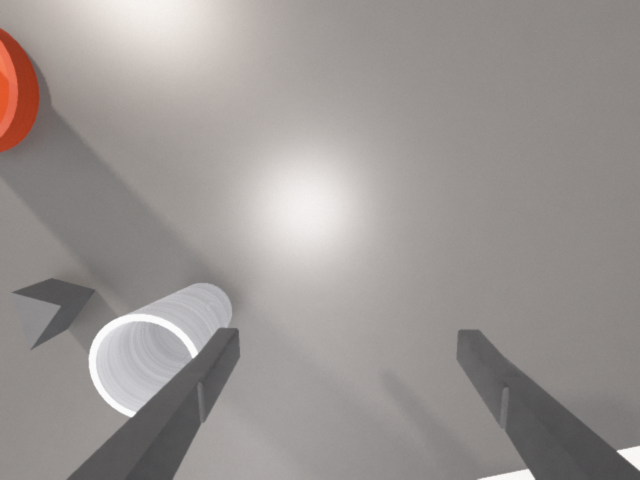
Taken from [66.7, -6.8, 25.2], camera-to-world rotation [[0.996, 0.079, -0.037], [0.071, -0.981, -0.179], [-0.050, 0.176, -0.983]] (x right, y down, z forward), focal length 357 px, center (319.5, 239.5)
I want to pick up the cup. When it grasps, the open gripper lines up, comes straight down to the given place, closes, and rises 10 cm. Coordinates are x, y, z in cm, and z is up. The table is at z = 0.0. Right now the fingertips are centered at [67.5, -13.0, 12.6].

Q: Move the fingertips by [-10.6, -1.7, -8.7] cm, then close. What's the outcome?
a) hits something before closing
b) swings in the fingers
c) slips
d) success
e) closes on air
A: c
